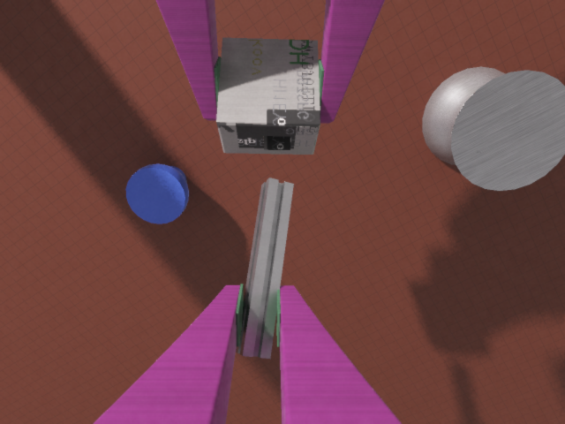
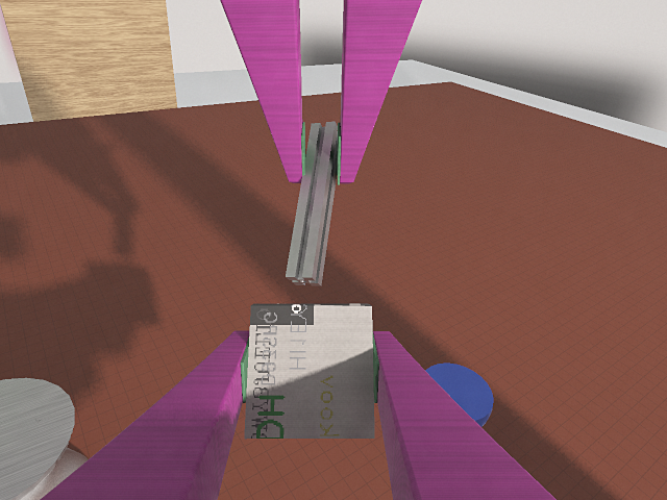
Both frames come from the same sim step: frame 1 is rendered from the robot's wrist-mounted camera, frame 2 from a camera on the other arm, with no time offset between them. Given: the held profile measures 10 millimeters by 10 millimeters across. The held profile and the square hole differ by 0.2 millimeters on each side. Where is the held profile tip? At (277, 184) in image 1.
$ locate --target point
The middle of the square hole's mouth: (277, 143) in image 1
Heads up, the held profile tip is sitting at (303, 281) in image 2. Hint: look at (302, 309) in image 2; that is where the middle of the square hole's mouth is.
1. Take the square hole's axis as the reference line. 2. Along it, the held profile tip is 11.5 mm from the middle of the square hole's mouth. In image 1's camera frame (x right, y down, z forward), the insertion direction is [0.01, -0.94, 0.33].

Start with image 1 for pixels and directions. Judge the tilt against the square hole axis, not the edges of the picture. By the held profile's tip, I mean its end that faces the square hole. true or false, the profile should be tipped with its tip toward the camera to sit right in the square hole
false
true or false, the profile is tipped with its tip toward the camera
true
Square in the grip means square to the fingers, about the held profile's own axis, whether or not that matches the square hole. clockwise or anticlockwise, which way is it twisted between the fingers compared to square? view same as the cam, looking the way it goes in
clockwise
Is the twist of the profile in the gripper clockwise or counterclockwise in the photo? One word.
clockwise
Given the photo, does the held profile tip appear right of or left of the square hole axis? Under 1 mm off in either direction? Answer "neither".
neither
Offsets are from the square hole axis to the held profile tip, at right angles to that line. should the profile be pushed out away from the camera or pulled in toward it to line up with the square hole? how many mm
pulled in toward the camera, 11.9 mm
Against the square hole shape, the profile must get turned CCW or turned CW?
CCW
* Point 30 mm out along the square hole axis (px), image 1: (276, 219)
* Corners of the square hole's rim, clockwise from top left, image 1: (263, 136), (291, 136), (290, 150), (263, 149)
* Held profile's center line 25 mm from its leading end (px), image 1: (268, 246)
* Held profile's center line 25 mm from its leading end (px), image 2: (313, 217)
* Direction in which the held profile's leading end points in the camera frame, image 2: [-0.13, 0.93, -0.34]
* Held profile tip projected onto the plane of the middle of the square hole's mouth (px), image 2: (303, 314)
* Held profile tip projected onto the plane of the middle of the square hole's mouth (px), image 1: (277, 158)
